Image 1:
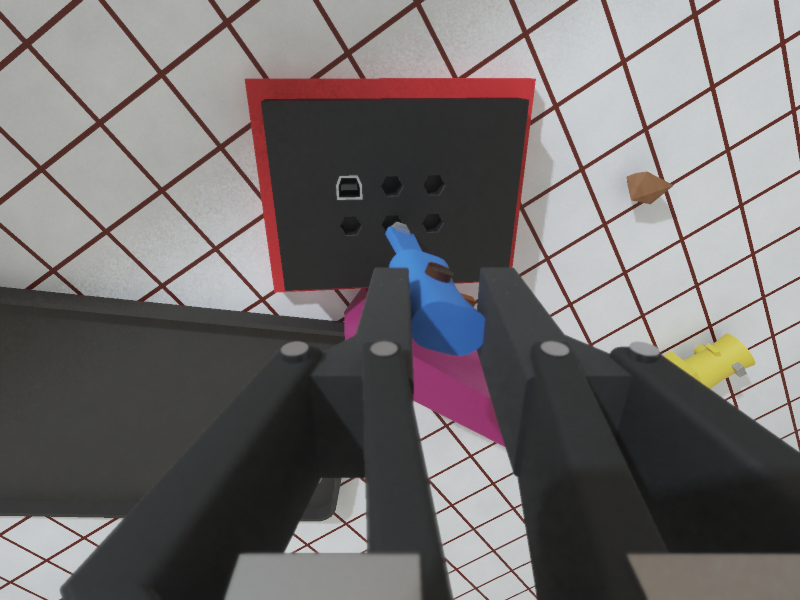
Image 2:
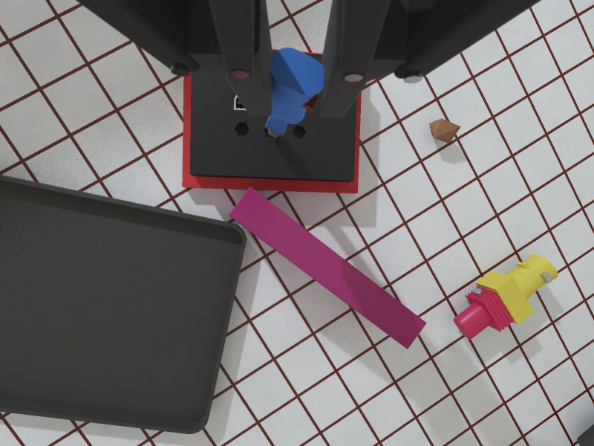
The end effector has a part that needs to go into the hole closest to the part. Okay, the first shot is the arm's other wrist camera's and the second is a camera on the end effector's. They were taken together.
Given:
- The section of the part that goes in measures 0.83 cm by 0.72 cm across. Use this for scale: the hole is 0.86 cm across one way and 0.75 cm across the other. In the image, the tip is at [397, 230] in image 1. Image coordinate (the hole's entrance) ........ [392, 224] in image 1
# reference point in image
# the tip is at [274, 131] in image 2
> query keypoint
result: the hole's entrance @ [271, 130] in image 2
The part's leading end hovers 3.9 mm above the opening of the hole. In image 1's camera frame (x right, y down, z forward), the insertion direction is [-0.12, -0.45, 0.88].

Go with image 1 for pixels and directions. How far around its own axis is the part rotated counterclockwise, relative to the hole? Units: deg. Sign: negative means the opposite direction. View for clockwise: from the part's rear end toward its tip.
-22
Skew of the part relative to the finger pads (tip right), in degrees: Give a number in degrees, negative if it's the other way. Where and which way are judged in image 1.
-9
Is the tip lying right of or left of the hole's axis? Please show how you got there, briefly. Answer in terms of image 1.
Tip at [397, 230], hole at [392, 224]
Gap along the axis ≈ 3.9 mm
Pushed straight in, it lands at [396, 227]
Its miss has a component of 3.0 px right
Scale that way ≈ 2.4 px/mm
Offset = 3.0 / 2.4 = 1.2 mm
Answer: Right
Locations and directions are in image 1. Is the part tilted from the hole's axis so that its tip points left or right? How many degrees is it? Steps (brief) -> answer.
Tip at [397, 230]
50 mm back along its center line: [422, 277]
If it were straight, that would be at [415, 281]
The difference has a component of 7.3 px right
At about 3.21 px/mm, that's 7.3 / 3.21 = 2.3 mm
Its rear end leans asin(2.3 / 50) = 3° that way, so its tip points left
Answer: Left, 3°
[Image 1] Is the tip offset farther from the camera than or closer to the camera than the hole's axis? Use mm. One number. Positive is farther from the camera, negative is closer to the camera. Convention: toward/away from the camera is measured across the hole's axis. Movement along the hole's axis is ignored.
1.5
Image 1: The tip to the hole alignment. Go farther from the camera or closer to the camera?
Closer
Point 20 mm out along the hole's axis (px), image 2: [273, 122]
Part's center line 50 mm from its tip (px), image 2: [285, 103]
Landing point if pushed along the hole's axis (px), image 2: [273, 132]
